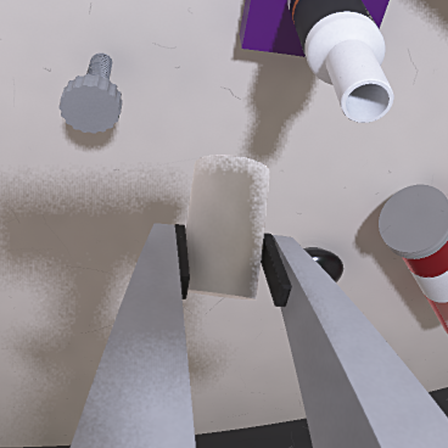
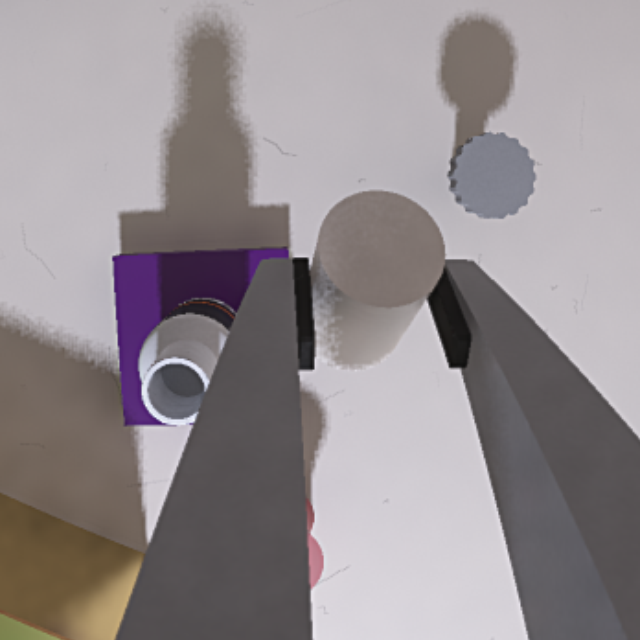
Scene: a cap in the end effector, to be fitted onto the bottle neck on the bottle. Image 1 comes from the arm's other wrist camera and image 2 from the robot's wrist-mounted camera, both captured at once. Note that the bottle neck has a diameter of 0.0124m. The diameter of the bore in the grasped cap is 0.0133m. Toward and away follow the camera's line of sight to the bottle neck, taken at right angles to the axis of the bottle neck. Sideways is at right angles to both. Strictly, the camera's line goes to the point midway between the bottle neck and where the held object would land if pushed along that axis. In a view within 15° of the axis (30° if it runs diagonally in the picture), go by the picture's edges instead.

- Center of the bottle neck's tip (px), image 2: (176, 391)
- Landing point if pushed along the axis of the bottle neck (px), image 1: (229, 130)
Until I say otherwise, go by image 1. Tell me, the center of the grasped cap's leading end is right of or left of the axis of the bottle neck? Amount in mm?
Left, 31.9 mm
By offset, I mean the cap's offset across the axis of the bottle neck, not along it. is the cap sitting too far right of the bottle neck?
no
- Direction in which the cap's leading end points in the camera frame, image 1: [0.14, -0.98, 0.14]
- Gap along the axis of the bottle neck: 11.9 mm
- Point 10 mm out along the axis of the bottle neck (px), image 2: (168, 406)
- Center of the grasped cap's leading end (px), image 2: (350, 322)
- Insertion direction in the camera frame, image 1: [0.04, -0.80, 0.59]
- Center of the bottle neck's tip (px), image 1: (367, 102)
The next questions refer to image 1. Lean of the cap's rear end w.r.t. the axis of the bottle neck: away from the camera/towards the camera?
Away
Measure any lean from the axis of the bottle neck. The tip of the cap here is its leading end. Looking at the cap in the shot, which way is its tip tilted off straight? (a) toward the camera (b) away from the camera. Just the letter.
a
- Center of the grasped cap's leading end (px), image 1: (232, 167)
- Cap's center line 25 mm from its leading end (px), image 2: (380, 252)
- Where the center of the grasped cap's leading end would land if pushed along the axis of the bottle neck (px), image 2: (343, 311)
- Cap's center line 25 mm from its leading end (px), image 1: (217, 286)
